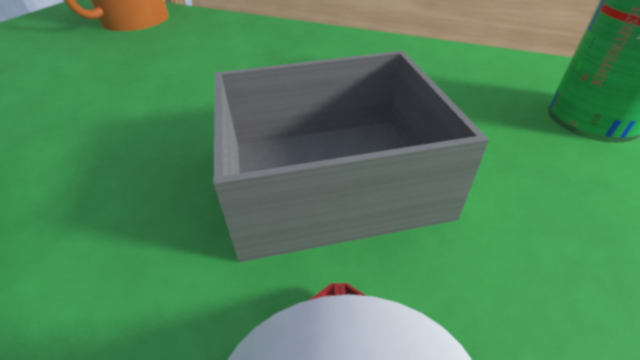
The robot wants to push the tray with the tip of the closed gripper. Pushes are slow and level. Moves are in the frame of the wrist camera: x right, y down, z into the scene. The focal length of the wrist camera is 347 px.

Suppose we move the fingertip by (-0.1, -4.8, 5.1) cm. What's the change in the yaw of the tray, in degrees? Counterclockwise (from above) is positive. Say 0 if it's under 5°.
0
